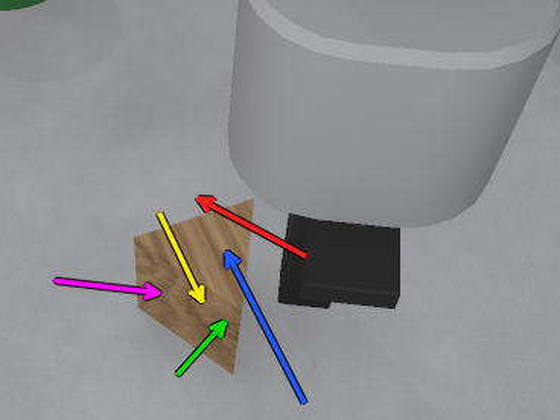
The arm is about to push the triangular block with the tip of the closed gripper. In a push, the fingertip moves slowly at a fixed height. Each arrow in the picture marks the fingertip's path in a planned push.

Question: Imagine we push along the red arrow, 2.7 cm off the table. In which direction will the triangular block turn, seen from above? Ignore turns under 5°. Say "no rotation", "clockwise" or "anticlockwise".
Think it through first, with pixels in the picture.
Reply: The push goes from (304, 255) to (199, 199).
In the picture, it goes mostly left.
The center of mass is at (207, 284). Projected to the push's height, it's at (208, 271).
The push's line passes above the center of mass.
Pushing left, above the center of mass, turns it counterclockwise.
Answer: anticlockwise
